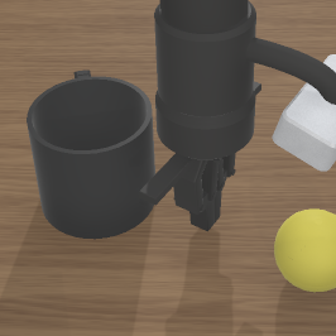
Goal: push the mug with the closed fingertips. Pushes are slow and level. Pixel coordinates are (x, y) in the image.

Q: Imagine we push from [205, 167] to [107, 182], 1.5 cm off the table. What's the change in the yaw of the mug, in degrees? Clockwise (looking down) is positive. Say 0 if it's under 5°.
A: 38
